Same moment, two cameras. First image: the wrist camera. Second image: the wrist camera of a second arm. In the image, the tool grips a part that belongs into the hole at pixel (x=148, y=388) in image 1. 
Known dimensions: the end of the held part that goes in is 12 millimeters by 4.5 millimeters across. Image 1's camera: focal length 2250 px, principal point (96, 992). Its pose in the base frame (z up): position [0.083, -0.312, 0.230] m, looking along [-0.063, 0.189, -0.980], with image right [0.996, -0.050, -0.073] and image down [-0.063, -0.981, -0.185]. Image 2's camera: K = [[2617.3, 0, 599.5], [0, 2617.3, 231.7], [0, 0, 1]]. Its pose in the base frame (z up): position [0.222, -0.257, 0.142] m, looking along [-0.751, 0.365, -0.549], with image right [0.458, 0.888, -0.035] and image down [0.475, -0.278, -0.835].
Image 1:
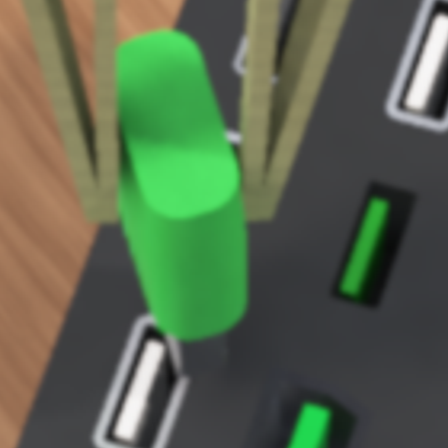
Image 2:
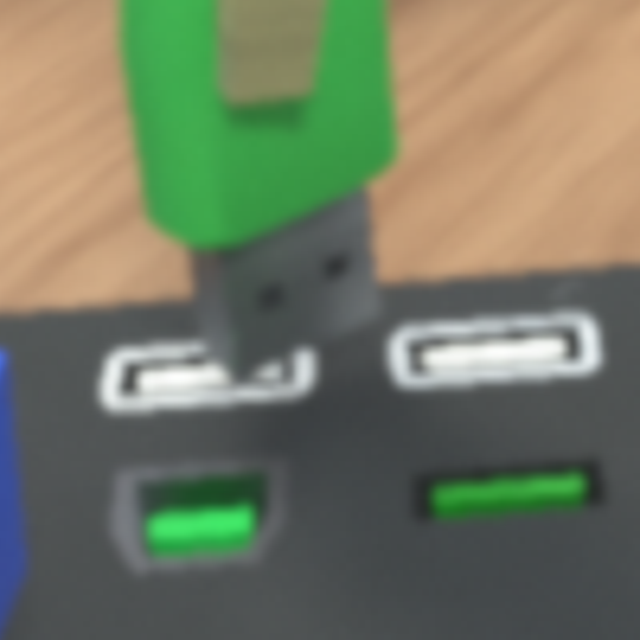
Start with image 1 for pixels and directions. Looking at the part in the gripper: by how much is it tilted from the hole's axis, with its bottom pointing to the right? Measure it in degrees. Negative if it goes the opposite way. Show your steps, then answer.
Bottom at (185, 315)
30 mm back along its center line: (172, 131)
If it were straight, that would be at (172, 131)
The difference has a component of 0.0 px to the right
At about 12.79 px/mm, that's 0.0 / 12.79 = 0.0 mm
Its top leans asin(0.0 / 30) = 0° that way
So: 0

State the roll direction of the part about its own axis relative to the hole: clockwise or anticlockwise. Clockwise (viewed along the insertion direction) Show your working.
Across its bottom, its midline runs from (161, 322) to (209, 308)
Matched to the hole, that would run from (162, 308) to (208, 322)
So it's rolled about 35° anticlockwise
So: Anticlockwise

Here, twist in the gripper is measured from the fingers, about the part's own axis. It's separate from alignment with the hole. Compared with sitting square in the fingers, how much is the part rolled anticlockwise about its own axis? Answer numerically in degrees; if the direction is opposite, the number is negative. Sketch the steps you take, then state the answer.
Across its bottom, its midline runs from (161, 322) to (209, 308)
Square in the fingers, that would run from (160, 316) to (210, 314)
So it's rolled about 15° anticlockwise
So: 15

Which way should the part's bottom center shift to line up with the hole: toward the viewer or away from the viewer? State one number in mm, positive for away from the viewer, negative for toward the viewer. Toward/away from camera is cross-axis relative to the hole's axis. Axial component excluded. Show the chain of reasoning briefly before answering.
Image 1: bottom at (185, 315), hole at (148, 388)
Image 2: bottom at (293, 337), hole at (208, 373)
Let g be the gap along the axis, d the offset away from image 1's camera, and s the offset to the right in image 1
s ≈ 4.0 mm
In image 1 it looks 6.0 mm out along the axis: 0.44 g + 0.9 d - 0.02 s = 6.0
In image 2 it looks 1.5 mm out along the axis: 0.81 g + 0.17 d - 0.56 s = 1.5
Solving: g = 3.6 mm, d = 5.0 mm
So: -5.0

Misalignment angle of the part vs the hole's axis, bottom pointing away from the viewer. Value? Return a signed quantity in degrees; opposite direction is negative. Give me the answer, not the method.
0

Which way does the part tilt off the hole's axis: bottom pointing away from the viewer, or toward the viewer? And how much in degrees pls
0 degrees

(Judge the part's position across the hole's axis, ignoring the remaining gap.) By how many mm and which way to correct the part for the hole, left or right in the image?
4.0 mm left
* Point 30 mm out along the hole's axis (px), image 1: (129, 220)
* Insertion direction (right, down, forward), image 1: [0.07, 0.19, 0.98]
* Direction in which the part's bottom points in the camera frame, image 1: [0.07, 0.19, 0.98]
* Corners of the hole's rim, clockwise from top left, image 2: (119, 359), (299, 345), (298, 387), (114, 402)
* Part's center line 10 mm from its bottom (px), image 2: (278, 214)
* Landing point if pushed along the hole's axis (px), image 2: (298, 379)
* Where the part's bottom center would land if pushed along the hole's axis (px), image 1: (186, 333)
